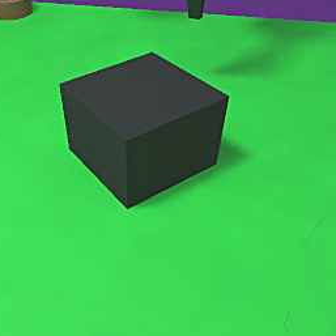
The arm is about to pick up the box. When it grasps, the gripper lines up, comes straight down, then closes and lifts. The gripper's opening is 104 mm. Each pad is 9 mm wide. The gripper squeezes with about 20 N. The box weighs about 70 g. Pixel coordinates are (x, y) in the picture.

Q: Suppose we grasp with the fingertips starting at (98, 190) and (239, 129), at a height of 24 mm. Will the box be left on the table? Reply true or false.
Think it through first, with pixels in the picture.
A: Way in: clear.
The fingers overlap it by 27 mm from their tips.
Width at the pads: 72 mm
Once gripped, the pads press on it head-on.
Weight: about 70 g
Center of mass: (140, 125), 37 mm horizontally from the middle of where it's gripped
The pads can hold that.
Answer: false
